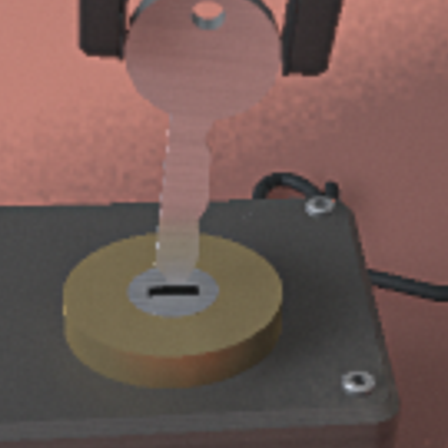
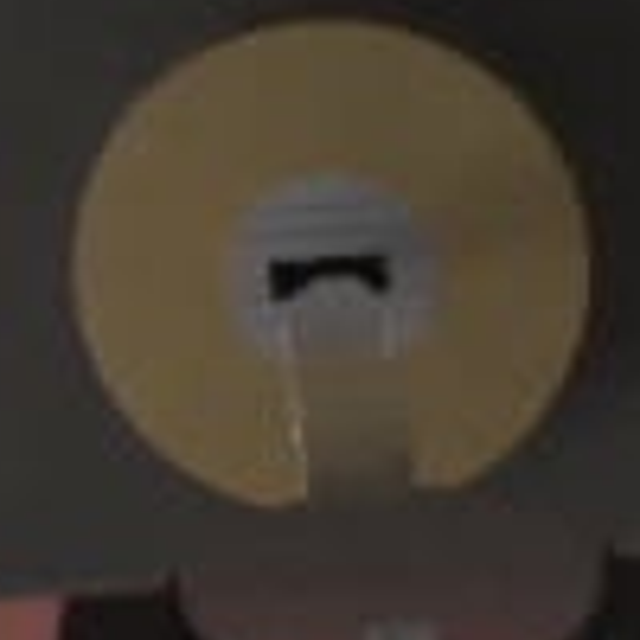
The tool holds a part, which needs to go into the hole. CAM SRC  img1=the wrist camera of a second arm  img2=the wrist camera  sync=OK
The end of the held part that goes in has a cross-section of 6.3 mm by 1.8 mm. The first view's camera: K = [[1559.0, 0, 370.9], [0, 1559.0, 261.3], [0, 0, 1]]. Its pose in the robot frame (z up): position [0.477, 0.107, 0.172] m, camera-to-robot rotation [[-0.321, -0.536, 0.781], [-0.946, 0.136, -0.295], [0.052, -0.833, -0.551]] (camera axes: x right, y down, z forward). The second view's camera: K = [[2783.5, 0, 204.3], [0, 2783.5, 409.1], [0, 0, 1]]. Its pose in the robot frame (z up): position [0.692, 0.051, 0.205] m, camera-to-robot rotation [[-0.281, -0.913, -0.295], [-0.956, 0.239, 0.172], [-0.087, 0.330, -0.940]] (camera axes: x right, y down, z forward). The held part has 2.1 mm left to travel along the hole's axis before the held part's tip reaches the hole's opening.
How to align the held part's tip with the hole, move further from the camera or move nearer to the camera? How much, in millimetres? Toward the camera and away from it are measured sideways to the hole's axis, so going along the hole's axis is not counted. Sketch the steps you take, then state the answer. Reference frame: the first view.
The first view: tip at (176, 279), hole at (173, 290)
The second view: tip at (336, 292), hole at (329, 276)
Let g be the gap along the axis, d the offset away from the first view's camera, and s the offset to the right in the first view
s ≈ 0.5 mm
In the first view it looks 1.5 mm out along the axis: 0.82 g + 0.57 d = 1.5
In the second view it looks 0.8 mm out along the axis: 0.29 g - 0.94 d - 0.2 s = 0.8
Solving: g = 2.1 mm, d = -0.3 mm
Answer: 0.3 mm further
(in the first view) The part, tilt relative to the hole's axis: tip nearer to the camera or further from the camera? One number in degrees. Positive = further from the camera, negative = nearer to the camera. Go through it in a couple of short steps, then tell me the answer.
Tip at (176, 279)
30 mm back along its center line: (198, 96)
If it were straight, that would be at (172, 81)
The difference has a component of 12.4 px nearer to the camera
At about 3.7 px/mm, that's 12.4 / 3.7 = 3.4 mm
Its rear end leans asin(3.4 / 30) = 7° that way, so its tip points further from the camera
Answer: 7
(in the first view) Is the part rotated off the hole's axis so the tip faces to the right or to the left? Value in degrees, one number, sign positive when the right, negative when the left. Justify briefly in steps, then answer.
Tip at (176, 279)
30 mm back along its center line: (198, 96)
If it were straight, that would be at (172, 81)
The difference has a component of 24.8 px to the right
At about 8.08 px/mm, that's 24.8 / 8.08 = 3.1 mm
Its rear end leans asin(3.1 / 30) = 6° that way, so its tip points to the left
Answer: -6
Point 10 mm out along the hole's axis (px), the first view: (171, 228)
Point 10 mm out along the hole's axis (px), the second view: (321, 328)
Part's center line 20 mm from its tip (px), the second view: (363, 446)
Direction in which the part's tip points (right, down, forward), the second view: [-0.02, -0.43, 0.90]
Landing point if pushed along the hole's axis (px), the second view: (338, 281)
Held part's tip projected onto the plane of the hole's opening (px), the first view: (177, 292)
